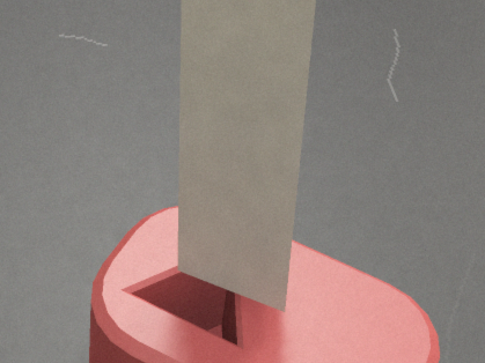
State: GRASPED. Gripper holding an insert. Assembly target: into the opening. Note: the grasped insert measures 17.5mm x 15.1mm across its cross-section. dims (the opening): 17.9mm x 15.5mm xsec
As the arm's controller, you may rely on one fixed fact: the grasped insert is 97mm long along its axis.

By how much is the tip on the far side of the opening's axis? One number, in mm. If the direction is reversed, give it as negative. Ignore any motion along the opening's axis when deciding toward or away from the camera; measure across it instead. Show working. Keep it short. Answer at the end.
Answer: Tip at (244, 267), opening at (200, 292)
Gap along the axis ≈ 1.6 mm
Pushed straight in, it lands at (243, 274)
Its miss has a component of 23.6 px away from the camera
Scale that way ≈ 5.25 px/mm
Offset = 23.6 / 5.25 = 4.5 mm
Final answer: 4.5

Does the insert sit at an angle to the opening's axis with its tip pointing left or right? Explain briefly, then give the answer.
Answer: Tip at (244, 267)
30 mm back along its center line: (254, 122)
If it were straight, that would be at (266, 127)
The difference has a component of 12.6 px left
At about 7.46 px/mm, that's 12.6 / 7.46 = 1.7 mm
Its rear end leans asin(1.7 / 30) = 3° that way, so its tip points right
Final answer: Right

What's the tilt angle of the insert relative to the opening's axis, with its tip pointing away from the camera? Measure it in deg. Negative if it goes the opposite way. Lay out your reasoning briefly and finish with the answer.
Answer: If it were straight, the insert would be seen about 39° from end-on
It's seen about 41° from end-on
Its rear end leans 41 - 39 = 2° away from the camera, so its tip points towards the camera
Final answer: -2

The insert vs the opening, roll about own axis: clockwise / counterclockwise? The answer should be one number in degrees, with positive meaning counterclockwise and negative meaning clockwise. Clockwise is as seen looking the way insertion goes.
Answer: 2

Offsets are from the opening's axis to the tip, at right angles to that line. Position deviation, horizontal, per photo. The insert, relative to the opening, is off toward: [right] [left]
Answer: Right

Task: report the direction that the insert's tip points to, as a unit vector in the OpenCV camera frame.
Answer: [0.00, 0.71, 0.70]

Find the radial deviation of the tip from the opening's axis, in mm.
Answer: 7.5 mm
